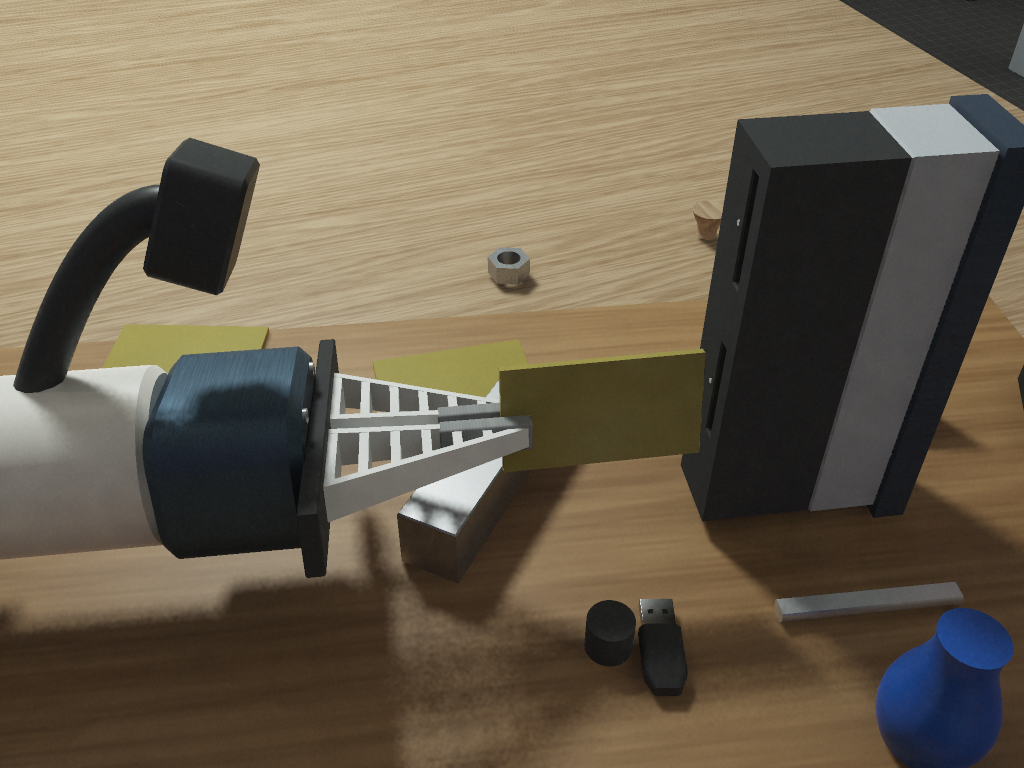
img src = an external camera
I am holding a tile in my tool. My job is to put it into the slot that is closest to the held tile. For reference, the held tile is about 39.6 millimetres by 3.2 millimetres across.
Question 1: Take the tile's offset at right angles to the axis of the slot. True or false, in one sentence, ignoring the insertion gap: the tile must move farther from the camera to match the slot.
True, it must move farther from the camera.
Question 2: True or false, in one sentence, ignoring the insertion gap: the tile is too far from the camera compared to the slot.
False, it is not too far from the camera.
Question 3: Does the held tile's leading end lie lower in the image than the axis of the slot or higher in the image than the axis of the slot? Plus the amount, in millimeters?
lower, 3.4 mm
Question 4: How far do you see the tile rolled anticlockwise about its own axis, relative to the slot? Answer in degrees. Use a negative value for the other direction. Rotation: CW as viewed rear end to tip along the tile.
14
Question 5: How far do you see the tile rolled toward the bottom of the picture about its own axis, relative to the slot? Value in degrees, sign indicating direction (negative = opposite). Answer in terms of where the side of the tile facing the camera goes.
-14
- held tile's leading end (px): x=701, y=401
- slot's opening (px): x=715, y=390
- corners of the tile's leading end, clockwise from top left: x=702, y=348, x=705, y=352, x=699, y=452, x=696, y=448
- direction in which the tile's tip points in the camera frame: [0.99, -0.09, 0.11]
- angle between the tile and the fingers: 1 degree
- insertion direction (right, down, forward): [0.99, -0.09, 0.11]
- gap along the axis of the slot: 7.8 mm
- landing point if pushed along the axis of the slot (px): x=722, y=399
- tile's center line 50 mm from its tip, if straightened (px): x=560, y=415
